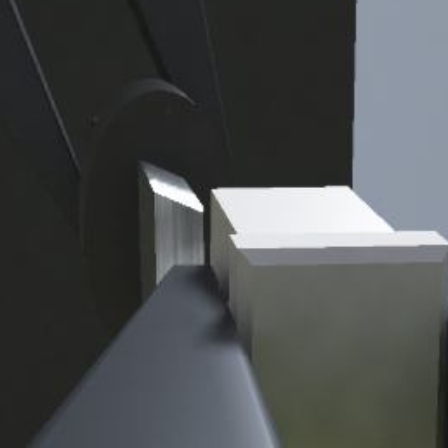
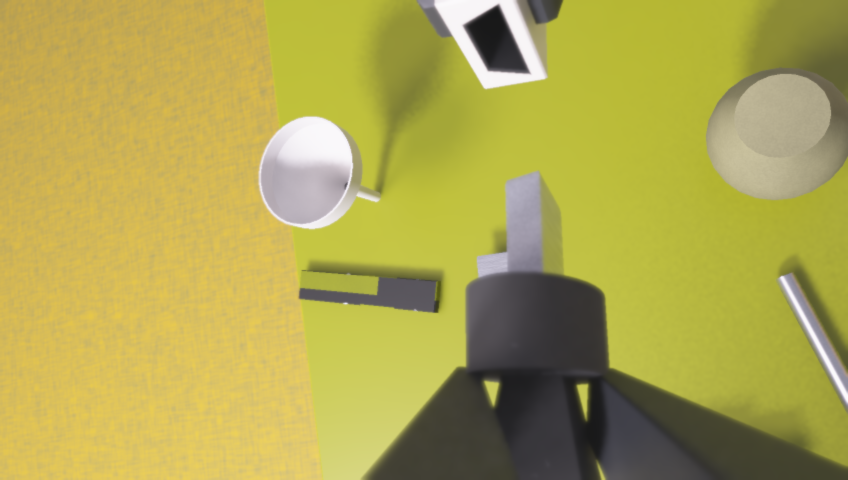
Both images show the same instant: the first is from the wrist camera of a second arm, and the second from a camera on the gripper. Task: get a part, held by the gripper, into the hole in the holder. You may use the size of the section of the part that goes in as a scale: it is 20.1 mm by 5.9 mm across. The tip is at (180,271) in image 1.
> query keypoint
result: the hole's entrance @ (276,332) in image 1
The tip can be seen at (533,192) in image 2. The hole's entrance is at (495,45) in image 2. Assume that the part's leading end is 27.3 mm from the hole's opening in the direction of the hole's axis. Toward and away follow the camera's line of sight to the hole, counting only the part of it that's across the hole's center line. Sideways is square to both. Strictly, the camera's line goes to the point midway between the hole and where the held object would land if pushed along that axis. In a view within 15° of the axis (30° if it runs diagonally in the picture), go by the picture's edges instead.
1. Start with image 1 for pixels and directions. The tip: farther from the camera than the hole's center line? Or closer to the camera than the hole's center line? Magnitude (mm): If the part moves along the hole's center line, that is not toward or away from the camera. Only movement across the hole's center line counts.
0 mm

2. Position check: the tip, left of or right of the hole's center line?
Left

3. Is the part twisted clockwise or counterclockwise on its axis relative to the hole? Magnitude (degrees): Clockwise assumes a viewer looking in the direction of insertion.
Clockwise, 1°

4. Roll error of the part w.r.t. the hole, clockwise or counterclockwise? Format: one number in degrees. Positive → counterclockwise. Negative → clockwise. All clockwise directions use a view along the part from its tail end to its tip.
-1

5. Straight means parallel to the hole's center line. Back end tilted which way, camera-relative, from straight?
Away from the camera.

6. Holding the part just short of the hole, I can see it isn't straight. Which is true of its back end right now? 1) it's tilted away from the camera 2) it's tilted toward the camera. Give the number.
1

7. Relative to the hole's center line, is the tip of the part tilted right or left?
Right
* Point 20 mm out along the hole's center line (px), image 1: (239,264)
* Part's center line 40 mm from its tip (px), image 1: (144,195)
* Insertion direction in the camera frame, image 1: [0.05, 0.12, -0.99]
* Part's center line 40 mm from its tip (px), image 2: (542,444)
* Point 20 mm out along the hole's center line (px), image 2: (495,149)
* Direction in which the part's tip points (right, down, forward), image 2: [0.01, -0.96, 0.27]
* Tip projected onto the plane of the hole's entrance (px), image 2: (530,49)
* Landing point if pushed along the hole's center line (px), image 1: (216,365)

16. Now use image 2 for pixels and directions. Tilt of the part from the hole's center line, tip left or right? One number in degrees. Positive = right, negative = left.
-1

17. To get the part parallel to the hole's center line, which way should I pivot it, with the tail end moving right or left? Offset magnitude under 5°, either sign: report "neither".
neither
